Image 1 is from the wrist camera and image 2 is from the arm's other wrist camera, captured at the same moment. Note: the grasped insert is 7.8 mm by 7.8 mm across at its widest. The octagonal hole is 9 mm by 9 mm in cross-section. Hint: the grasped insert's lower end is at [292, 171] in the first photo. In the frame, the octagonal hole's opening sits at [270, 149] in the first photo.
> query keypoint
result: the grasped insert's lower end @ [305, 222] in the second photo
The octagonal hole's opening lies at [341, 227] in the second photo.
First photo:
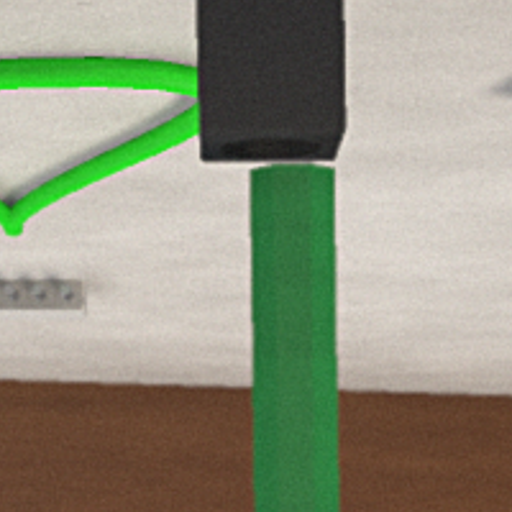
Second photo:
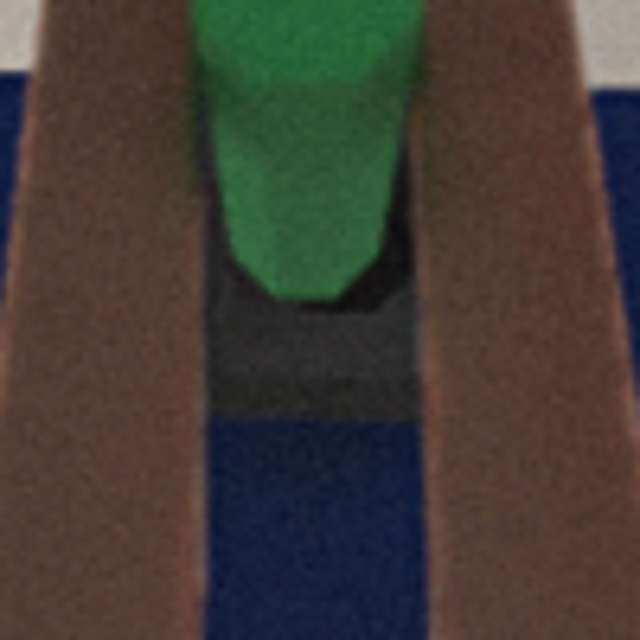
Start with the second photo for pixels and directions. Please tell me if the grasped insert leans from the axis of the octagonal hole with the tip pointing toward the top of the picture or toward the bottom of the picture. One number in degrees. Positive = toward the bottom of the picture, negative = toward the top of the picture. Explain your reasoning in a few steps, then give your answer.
Tip at [305, 222]
50 mm back along its center line: [306, 99]
If it were straight, that would be at [301, 97]
The difference has a component of 1.8 px toward the bottom of the picture
At about 23.81 px/mm, that's 1.8 / 23.81 = 0.1 mm
Its rear end leans asin(0.1 / 50) = 0° that way
Answer: 0

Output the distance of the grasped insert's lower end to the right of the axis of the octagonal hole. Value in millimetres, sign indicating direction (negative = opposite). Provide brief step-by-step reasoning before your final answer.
Tip at [305, 222], octagonal hole at [341, 227]
Gap along the axis ≈ 2.1 mm
Pushed straight in, it lands at [305, 226]
Its miss has a component of 36.0 px left
Scale that way ≈ 18.32 px/mm
Offset = 36.0 / 18.32 = 2.0 mm
Answer: -2.0

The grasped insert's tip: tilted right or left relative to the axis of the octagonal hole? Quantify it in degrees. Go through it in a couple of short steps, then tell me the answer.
Tip at [305, 222]
50 mm back along its center line: [306, 99]
If it were straight, that would be at [301, 97]
The difference has a component of 4.7 px right
At about 23.54 px/mm, that's 4.7 / 23.54 = 0.2 mm
Its rear end leans asin(0.2 / 50) = 0° that way
Answer: 0 degrees
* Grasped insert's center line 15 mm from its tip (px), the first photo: [294, 336]
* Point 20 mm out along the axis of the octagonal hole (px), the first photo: [274, 368]
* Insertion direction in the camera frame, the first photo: [-0.02, -1.00, -0.07]
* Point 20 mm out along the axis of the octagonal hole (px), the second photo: [343, 185]
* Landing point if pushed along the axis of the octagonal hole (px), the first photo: [291, 148]
